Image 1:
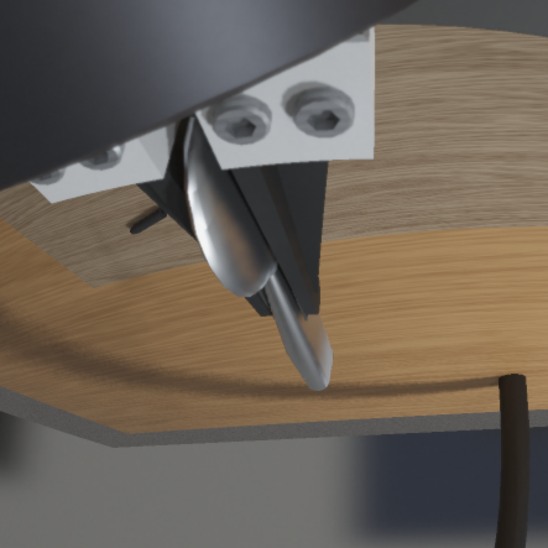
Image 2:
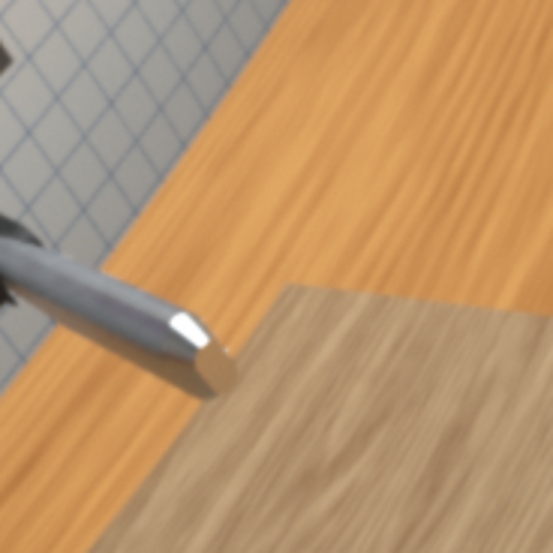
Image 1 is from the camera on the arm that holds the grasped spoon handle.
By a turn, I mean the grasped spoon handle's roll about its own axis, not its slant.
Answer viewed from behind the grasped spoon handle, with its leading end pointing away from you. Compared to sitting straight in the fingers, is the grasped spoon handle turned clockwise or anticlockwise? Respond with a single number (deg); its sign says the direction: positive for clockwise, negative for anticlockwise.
+8
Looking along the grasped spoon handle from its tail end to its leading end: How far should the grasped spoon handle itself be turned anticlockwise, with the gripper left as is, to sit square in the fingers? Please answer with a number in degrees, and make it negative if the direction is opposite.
+8
